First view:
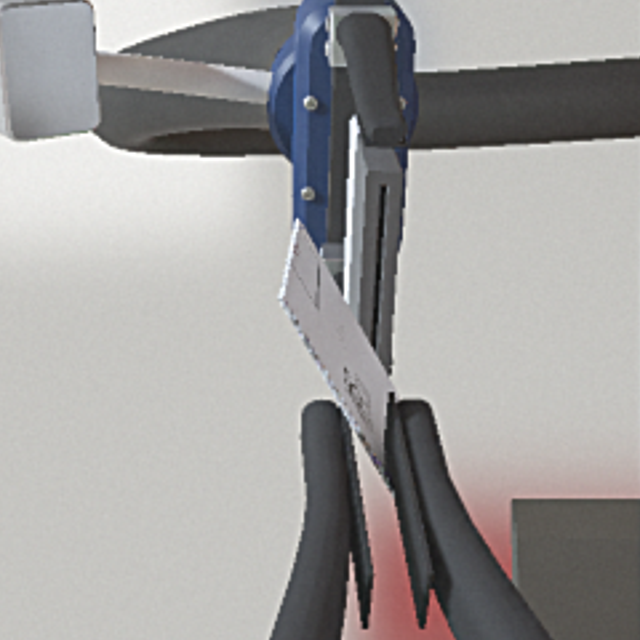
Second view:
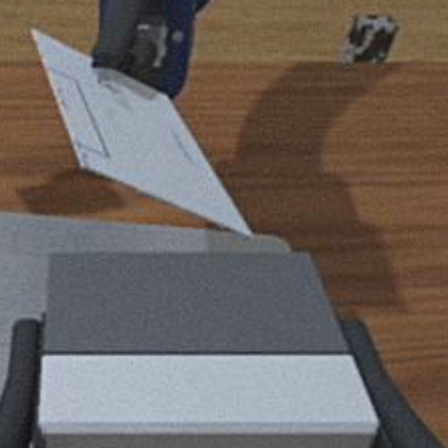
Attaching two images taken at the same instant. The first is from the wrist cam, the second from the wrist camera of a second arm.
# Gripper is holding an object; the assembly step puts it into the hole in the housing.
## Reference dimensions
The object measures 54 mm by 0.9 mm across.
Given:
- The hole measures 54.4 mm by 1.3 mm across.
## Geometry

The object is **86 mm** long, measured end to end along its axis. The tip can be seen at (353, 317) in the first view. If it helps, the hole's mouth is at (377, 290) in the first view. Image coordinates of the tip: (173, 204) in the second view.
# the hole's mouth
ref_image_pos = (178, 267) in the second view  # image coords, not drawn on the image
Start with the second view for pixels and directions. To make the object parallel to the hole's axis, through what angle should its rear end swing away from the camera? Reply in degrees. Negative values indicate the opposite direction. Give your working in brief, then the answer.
Tip at (173, 204)
50 mm back along its center line: (127, 114)
If it were straight, that would be at (158, 120)
The difference has a component of 13.6 px towards the camera
At about 3.03 px/mm, that's 13.6 / 3.03 = 4.5 mm
Its rear end leans asin(4.5 / 50) = 5° that way, so its tip points away from the camera
Answer: +5

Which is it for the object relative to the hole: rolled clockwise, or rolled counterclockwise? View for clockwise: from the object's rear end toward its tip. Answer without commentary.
counterclockwise

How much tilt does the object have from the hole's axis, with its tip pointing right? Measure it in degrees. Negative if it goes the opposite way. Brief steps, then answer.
Tip at (173, 204)
50 mm back along its center line: (127, 114)
If it were straight, that would be at (158, 120)
The difference has a component of 29.4 px left
At about 3.32 px/mm, that's 29.4 / 3.32 = 8.9 mm
Its rear end leans asin(8.9 / 50) = 10° that way, so its tip points right
Answer: +10

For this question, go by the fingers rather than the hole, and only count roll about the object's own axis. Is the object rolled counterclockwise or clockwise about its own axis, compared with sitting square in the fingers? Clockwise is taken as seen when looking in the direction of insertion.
counterclockwise

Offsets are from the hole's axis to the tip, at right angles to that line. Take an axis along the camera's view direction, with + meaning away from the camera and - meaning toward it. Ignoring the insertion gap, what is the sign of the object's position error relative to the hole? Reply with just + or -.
-

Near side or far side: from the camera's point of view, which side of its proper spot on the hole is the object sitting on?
Near side
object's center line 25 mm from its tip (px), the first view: (355, 345)
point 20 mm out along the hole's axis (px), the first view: (385, 323)
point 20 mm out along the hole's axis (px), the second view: (171, 223)
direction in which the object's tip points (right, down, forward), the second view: [0.19, 0.62, -0.76]
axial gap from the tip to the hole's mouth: 17.4 mm
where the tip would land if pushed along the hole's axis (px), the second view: (179, 242)
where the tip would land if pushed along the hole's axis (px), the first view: (348, 289)
